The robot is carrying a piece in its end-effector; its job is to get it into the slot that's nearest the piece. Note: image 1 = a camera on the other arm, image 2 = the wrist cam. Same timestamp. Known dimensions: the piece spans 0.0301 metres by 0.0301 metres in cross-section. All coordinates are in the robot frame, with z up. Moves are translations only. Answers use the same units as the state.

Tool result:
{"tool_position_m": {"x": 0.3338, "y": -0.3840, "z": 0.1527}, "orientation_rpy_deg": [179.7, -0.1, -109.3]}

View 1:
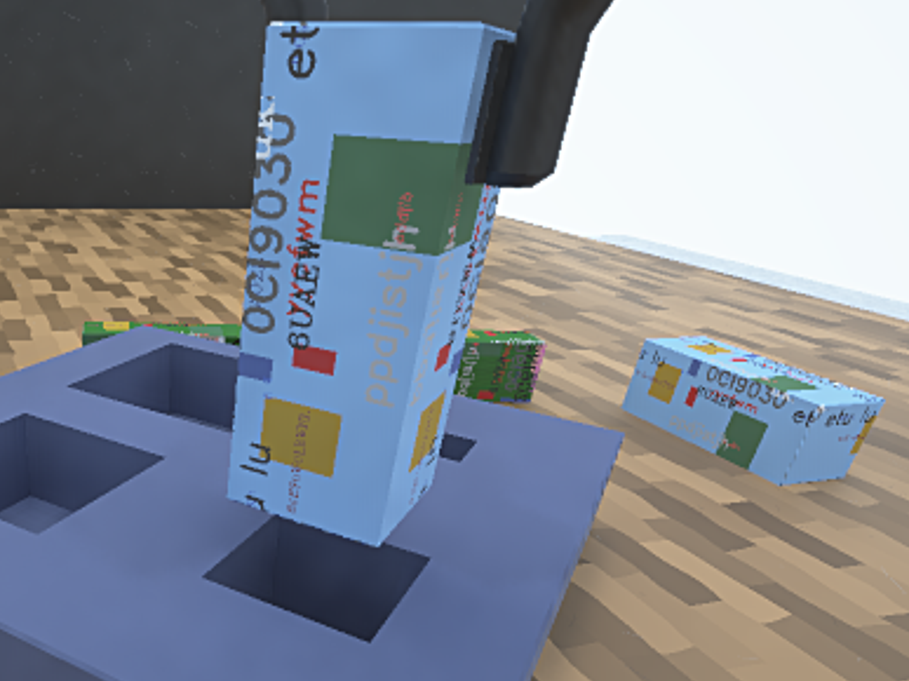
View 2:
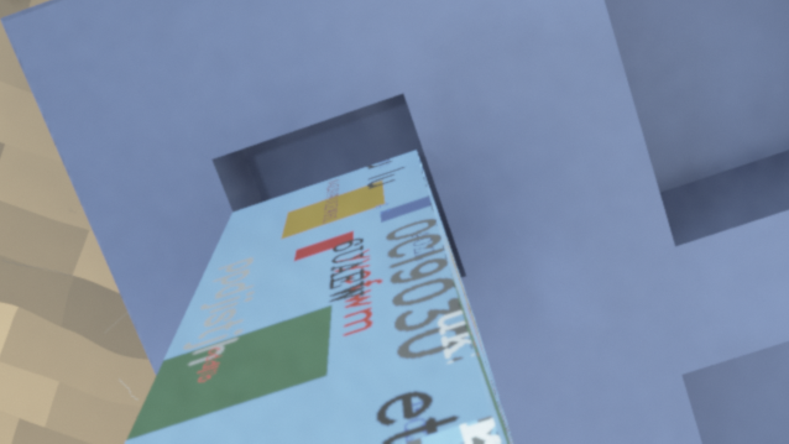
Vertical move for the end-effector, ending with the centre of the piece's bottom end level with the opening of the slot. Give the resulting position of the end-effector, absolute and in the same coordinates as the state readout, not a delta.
{"x": 0.3338, "y": -0.3840, "z": 0.1381}

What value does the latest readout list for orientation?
[179.7, -0.1, -109.3]
